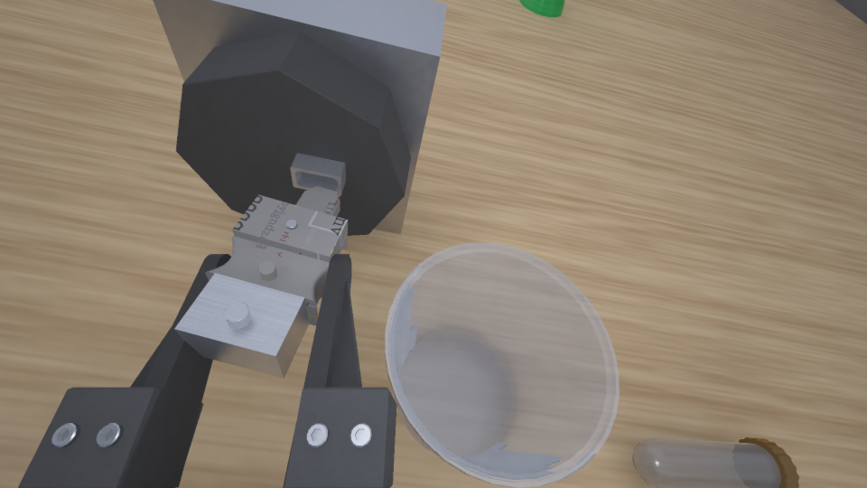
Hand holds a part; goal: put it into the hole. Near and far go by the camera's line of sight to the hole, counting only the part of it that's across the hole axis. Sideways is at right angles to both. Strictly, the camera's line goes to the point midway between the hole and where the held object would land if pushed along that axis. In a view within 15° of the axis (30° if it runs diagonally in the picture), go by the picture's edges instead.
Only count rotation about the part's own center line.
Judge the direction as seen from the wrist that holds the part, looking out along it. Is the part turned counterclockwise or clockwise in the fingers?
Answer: clockwise
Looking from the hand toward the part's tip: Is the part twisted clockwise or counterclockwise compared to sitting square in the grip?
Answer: clockwise
